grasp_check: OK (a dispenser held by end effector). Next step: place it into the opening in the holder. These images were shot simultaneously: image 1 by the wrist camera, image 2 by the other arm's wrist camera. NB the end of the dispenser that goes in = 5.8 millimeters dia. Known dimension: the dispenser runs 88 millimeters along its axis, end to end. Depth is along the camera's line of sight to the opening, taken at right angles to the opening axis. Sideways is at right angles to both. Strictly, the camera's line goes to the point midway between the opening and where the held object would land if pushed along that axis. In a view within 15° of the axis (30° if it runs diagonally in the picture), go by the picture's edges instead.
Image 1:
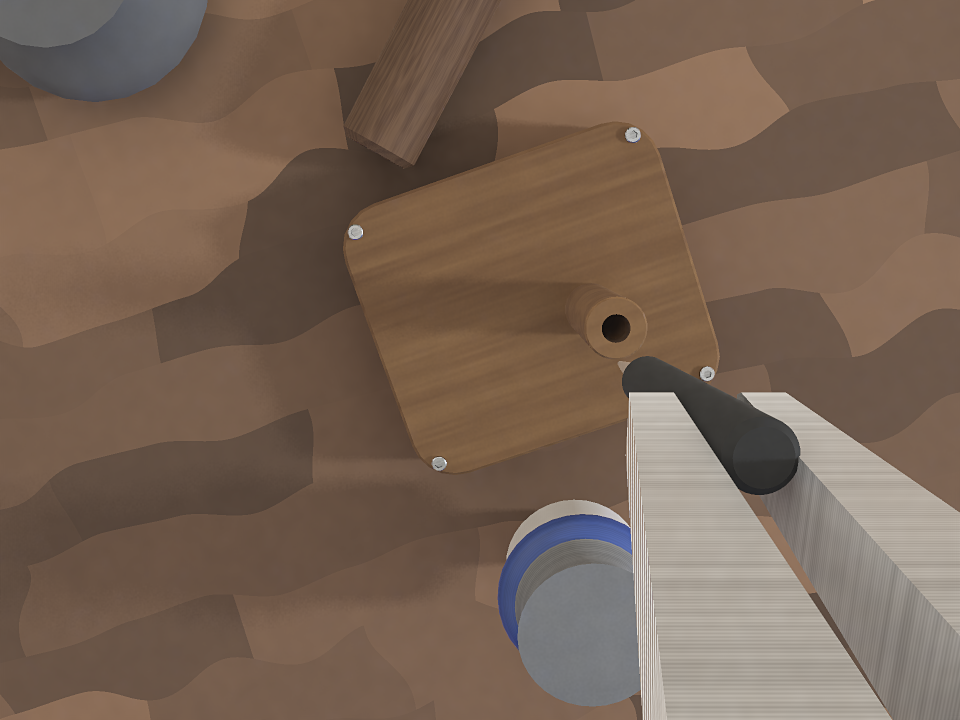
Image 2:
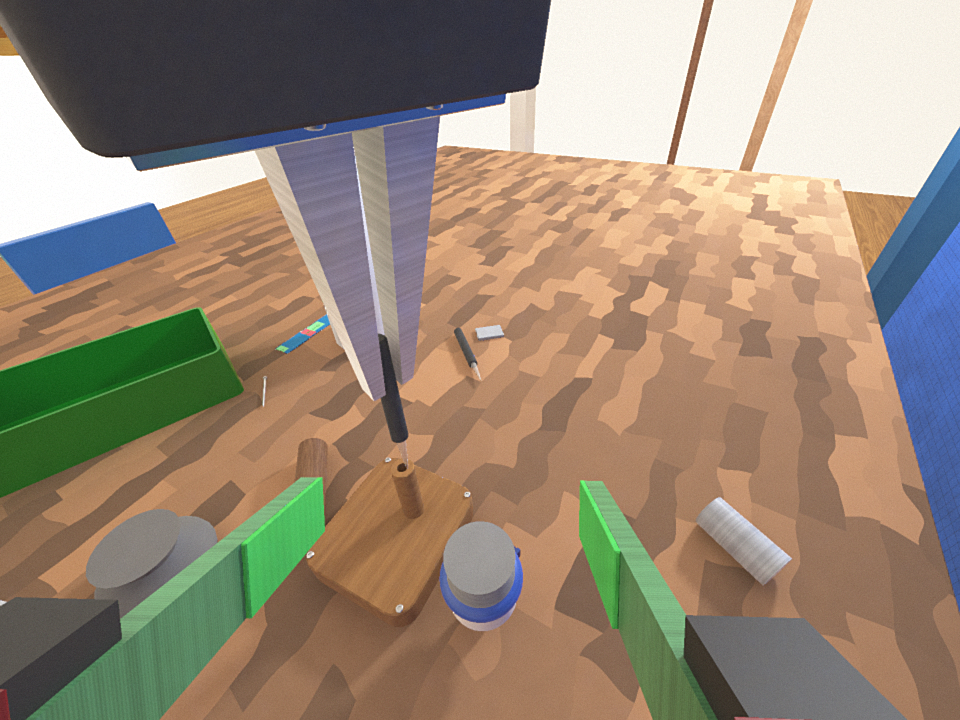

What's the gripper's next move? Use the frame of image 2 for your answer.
Swing the dispenser's tail end 2° nearer to the camera, pivoting on its tip. Shift the dispenser 2.8 mm to the left and 6.2 mm further from the camera. Then push it straight in.
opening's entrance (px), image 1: [616, 328]
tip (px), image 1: [620, 363]
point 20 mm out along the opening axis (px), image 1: [631, 340]
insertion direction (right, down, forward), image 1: [0.00, -0.15, 0.99]
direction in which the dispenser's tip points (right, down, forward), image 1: [-0.03, -0.12, 0.99]
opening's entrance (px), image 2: [402, 467]
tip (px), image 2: [407, 468]
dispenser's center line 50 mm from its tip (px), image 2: [391, 403]
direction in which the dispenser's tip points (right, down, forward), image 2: [0.04, 0.80, 0.60]
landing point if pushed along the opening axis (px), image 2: [409, 474]
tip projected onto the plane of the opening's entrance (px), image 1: [616, 359]
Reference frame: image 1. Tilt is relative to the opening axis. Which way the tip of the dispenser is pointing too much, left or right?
It points too much to the left.
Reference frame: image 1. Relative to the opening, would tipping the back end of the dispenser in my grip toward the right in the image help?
No
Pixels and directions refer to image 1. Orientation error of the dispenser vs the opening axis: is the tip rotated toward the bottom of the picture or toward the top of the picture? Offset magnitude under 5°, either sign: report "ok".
ok
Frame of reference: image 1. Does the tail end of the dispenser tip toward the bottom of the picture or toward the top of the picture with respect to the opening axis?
up
